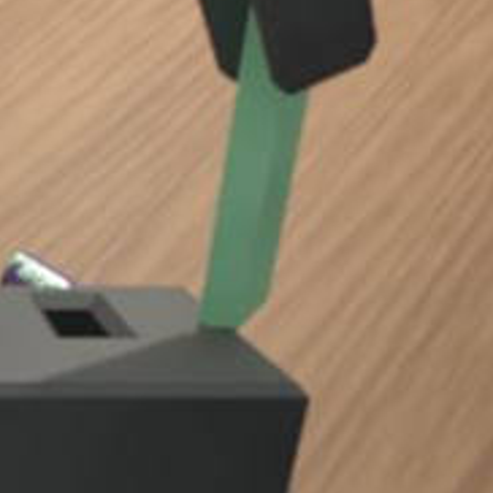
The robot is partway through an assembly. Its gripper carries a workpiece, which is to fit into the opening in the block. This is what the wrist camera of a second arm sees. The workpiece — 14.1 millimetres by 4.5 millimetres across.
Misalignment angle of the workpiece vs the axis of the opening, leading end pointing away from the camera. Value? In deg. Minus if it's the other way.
0
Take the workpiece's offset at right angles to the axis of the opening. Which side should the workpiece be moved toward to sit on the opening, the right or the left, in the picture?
left
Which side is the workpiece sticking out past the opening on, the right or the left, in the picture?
right
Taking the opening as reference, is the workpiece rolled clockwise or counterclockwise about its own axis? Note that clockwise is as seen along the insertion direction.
clockwise
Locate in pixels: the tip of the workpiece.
(233, 313)
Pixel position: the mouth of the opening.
(79, 313)
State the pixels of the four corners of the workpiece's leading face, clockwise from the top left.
(196, 325), (229, 296), (267, 302), (238, 332)
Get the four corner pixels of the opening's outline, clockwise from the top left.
(41, 295), (89, 295), (121, 333), (67, 333)
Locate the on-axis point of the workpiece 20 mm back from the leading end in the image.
(267, 129)
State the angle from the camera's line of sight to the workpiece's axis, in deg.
75 degrees
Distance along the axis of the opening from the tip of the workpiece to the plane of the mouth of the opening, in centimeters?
0.0 cm
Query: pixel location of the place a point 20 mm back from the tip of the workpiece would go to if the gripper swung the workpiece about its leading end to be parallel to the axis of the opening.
(267, 129)
